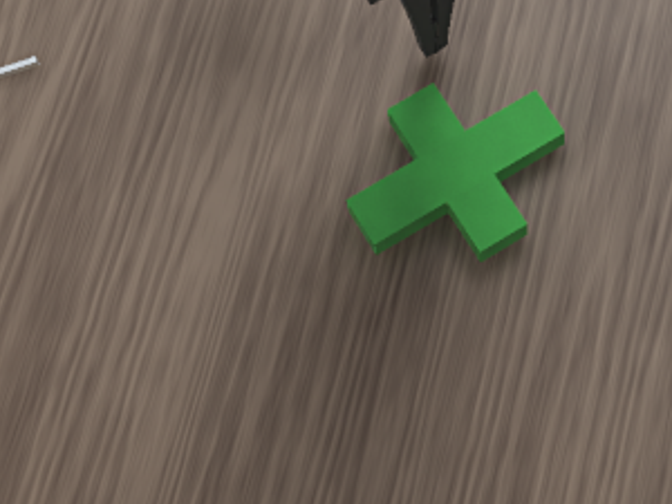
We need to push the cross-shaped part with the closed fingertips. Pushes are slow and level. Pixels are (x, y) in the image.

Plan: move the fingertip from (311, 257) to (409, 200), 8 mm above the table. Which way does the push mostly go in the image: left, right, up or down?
right

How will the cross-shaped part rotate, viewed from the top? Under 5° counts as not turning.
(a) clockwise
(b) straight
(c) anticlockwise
b
